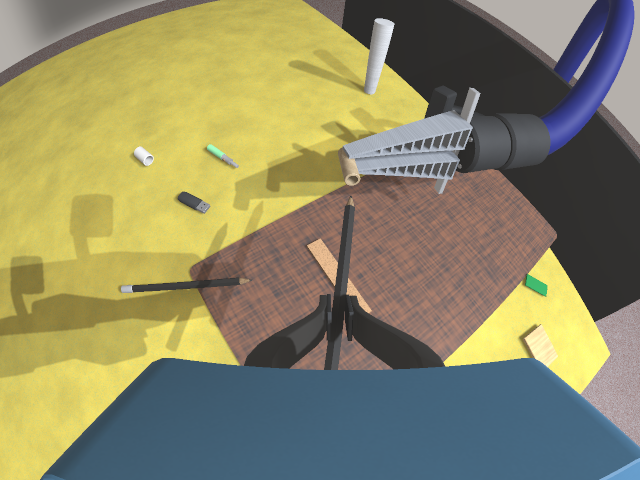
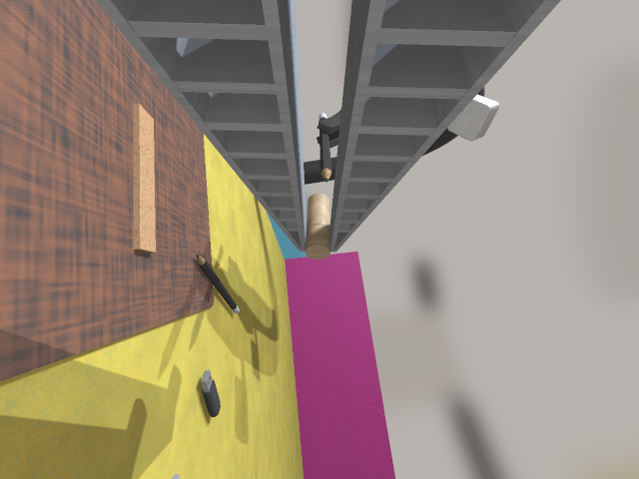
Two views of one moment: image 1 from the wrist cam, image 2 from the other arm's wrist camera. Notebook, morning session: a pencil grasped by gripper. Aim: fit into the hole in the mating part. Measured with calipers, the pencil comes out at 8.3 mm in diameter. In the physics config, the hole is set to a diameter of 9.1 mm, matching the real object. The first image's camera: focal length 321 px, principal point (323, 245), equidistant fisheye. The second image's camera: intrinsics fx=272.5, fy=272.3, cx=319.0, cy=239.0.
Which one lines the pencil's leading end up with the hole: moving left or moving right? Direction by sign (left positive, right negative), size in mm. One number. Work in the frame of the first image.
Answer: -4.0
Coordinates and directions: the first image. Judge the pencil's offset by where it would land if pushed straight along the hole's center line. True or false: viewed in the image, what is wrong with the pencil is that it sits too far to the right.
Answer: False
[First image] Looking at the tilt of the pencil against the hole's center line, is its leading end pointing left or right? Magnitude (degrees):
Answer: Right, 14°
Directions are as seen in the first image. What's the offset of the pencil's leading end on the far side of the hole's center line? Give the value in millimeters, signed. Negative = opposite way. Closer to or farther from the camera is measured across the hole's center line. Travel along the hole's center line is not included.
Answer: -6.7
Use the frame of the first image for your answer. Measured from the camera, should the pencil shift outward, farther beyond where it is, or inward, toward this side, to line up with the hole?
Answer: Outward
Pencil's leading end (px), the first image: (351, 195)
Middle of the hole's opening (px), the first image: (352, 180)
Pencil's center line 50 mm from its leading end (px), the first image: (345, 250)
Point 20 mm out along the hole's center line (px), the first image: (357, 197)
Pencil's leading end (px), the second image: (326, 181)
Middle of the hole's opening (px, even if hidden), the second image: (318, 200)
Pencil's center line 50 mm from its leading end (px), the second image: (325, 152)
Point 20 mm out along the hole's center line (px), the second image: (319, 177)
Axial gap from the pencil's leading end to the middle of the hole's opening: 23.1 mm
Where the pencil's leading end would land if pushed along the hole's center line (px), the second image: (327, 207)
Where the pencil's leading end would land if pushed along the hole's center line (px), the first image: (345, 175)
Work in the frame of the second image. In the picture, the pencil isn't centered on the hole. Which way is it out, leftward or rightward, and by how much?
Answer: Rightward, 5.1 mm
